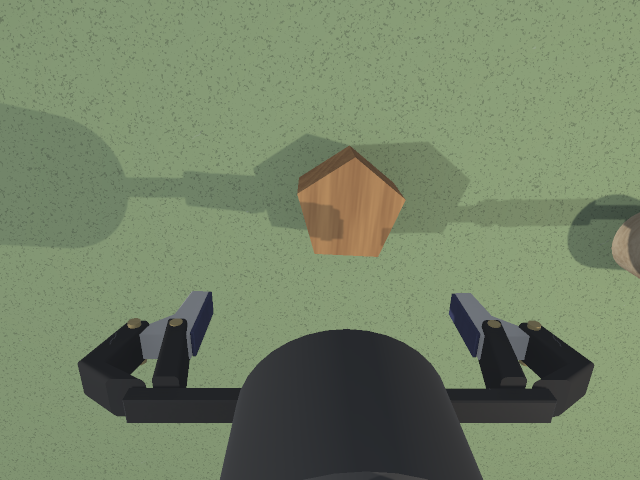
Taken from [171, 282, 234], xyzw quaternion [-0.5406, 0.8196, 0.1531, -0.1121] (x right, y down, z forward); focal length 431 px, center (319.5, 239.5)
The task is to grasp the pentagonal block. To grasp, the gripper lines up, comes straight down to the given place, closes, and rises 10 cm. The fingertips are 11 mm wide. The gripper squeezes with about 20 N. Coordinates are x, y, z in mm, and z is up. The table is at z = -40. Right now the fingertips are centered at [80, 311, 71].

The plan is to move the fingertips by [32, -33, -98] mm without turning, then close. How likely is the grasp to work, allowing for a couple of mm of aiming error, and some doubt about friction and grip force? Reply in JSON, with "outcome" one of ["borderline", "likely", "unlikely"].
{"outcome": "unlikely"}

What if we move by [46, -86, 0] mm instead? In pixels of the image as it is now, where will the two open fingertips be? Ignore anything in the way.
[361, 119] and [636, 124]

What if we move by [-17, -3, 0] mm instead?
[238, 330] and [468, 331]
